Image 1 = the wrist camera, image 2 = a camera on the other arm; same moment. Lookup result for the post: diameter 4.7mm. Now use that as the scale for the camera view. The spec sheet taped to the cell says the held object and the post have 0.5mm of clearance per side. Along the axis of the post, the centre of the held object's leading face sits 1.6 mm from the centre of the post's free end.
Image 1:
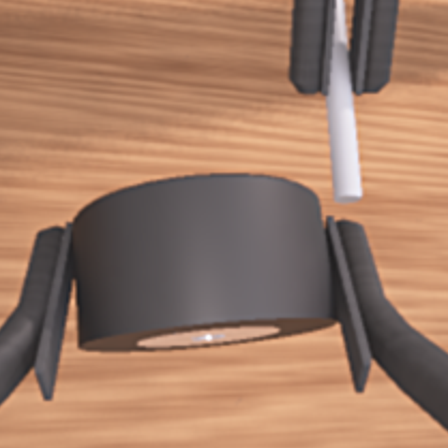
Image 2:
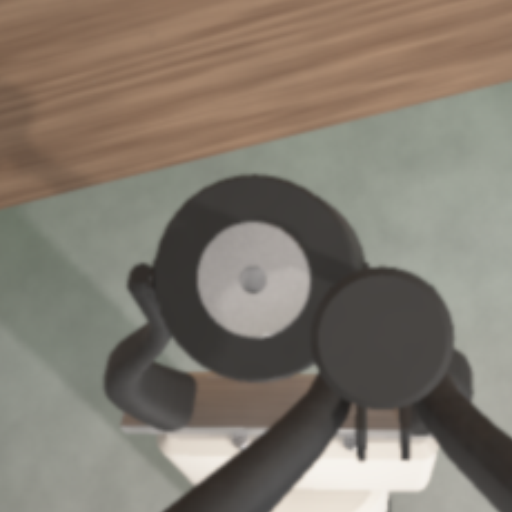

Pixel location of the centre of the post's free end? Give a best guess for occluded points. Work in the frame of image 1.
[347, 199]
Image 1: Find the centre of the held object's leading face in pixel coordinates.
[196, 214]
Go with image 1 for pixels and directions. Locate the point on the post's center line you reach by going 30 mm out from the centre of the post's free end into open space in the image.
[362, 375]
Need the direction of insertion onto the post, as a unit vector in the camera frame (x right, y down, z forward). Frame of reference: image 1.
[-0.02, -0.97, 0.26]
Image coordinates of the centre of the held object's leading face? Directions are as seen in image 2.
[253, 279]
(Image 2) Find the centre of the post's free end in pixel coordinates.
[381, 290]
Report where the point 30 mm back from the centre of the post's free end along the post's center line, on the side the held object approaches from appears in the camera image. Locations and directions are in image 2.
[381, 285]
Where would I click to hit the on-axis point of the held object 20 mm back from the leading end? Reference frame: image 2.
[276, 278]
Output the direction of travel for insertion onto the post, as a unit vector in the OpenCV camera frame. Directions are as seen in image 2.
[-0.01, 0.07, -1.00]
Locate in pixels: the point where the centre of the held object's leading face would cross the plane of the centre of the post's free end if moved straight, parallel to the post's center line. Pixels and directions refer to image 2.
[251, 279]
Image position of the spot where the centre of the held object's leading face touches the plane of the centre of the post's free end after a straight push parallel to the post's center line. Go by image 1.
[196, 205]
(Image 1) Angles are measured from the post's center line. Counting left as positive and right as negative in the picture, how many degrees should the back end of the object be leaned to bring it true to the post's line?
4°
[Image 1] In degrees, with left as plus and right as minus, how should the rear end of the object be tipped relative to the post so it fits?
+4°
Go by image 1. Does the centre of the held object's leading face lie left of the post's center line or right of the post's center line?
left
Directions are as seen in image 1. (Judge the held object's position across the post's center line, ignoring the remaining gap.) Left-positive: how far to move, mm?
-26.3 mm
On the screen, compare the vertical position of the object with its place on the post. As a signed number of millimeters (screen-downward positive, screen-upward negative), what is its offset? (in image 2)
-2.1 mm
